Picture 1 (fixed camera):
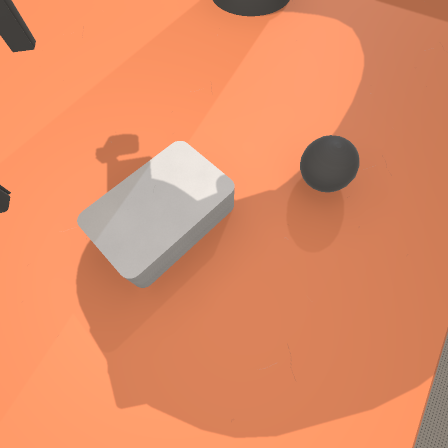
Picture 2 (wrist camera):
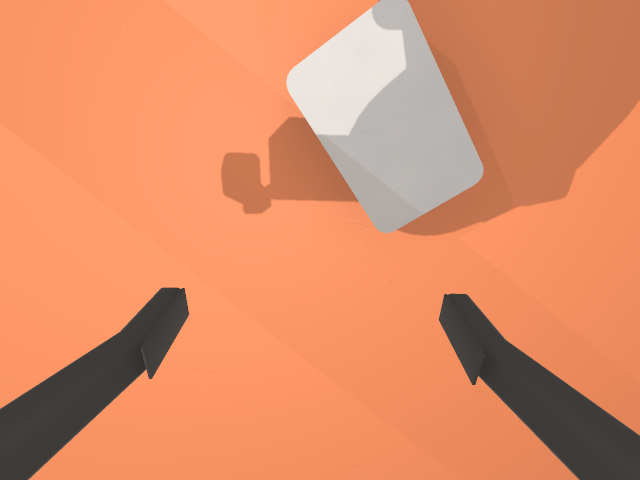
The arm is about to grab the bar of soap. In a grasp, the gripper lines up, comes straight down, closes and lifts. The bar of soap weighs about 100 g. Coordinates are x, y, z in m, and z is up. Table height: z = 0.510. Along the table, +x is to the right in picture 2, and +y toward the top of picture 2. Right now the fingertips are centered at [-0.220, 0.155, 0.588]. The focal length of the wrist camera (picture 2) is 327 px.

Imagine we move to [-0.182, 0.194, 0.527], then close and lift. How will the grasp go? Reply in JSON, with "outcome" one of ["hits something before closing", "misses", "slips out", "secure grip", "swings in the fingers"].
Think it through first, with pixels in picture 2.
Open fingertips: [299, 159] and [489, 164]
Their height above the table: 0.017 m
Way in: clear.
The fingers overlap it by 0.009 m from their tips.
Width at the pads: 0.071 m
Once gripped, the pads press on it about 15° from head-on.
Weight: about 100 g
Center of mass: [384, 127], 0.018 m horizontally from the middle of where it's gripped
The pads can hold that.
Answer: {"outcome": "secure grip"}
